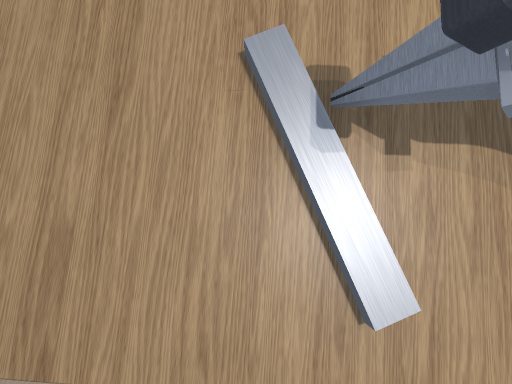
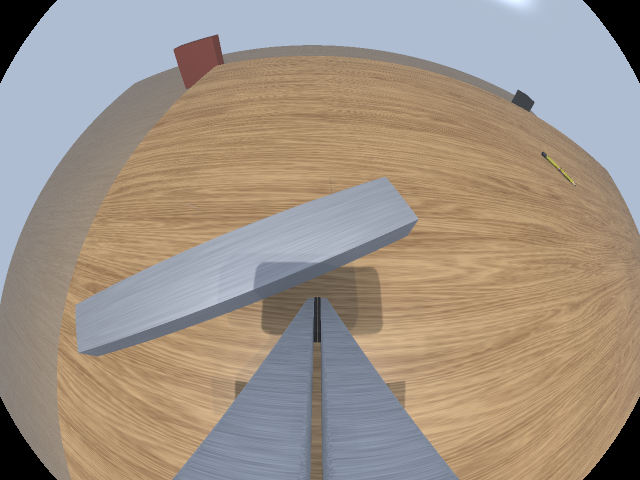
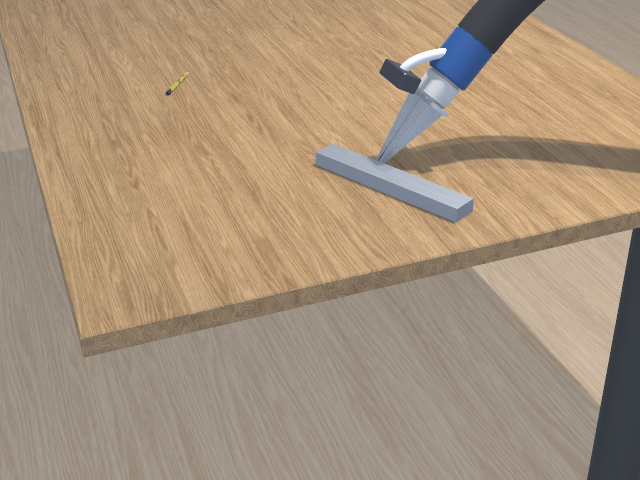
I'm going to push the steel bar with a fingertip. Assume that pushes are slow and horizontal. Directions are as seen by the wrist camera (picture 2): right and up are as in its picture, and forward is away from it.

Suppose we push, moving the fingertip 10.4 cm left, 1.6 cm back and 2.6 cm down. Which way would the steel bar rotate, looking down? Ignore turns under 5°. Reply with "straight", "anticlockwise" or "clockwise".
straight

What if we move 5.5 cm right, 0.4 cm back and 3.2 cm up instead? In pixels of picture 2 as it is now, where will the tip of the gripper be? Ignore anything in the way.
(419, 242)

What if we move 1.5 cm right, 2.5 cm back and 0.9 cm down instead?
(350, 336)
